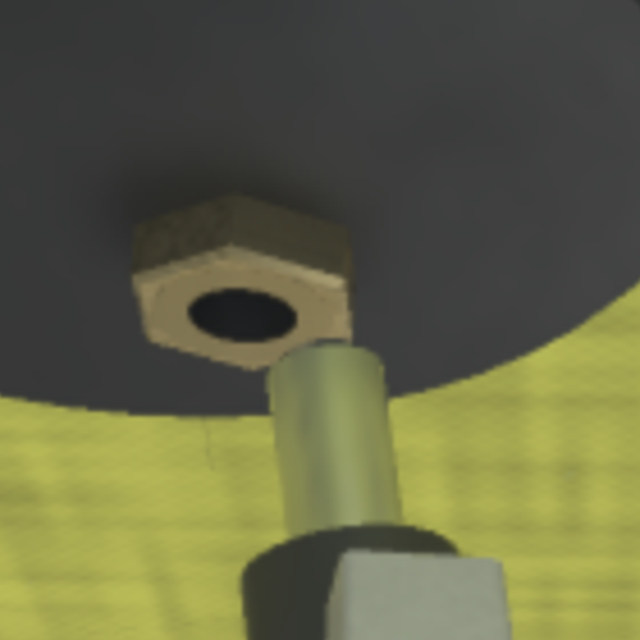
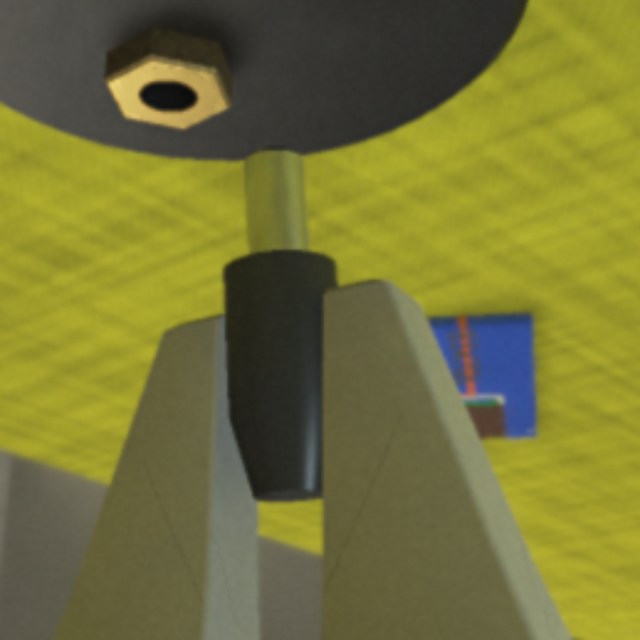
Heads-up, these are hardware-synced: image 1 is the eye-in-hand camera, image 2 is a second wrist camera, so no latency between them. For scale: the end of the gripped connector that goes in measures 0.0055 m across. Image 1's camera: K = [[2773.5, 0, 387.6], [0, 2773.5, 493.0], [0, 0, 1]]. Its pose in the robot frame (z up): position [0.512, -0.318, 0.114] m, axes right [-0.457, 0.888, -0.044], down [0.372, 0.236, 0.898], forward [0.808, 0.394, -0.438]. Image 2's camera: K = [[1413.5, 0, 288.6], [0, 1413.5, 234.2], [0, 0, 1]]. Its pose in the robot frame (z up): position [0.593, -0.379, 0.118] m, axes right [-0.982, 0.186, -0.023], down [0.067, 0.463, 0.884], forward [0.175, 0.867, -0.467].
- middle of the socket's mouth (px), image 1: x=242, y=315
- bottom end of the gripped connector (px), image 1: x=322, y=357
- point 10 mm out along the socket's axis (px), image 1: x=229, y=489
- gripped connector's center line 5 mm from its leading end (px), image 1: x=335, y=452
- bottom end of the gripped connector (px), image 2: x=273, y=153
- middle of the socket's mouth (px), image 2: x=168, y=96
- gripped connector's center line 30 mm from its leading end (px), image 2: x=291, y=481
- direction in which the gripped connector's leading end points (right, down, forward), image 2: [-0.06, -0.94, 0.33]
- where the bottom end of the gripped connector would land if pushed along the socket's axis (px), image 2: x=275, y=86
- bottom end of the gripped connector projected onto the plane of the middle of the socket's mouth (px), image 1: x=331, y=224
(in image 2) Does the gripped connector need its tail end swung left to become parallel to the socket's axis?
yes
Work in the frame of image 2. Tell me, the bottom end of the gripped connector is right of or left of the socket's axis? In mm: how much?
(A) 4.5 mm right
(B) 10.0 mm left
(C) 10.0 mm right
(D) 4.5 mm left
C
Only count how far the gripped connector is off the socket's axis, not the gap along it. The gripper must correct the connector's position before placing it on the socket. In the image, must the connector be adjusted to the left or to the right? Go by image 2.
To the left
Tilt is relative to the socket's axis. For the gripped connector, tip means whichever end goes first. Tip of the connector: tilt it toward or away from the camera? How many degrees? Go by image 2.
Away, 8°
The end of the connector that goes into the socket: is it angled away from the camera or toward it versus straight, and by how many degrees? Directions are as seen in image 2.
Toward the camera, 8°
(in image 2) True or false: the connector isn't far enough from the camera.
True
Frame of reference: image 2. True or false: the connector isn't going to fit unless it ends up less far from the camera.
False
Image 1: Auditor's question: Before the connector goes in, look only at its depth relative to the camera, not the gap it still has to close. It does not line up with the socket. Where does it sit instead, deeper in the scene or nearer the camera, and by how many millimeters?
Nearer the camera, 9.6 mm
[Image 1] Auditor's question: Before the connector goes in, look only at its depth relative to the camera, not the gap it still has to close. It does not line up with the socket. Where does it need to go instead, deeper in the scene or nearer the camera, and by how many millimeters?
Deeper in the scene, 9.6 mm
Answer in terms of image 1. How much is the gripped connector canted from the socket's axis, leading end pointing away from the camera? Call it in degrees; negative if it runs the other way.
-1
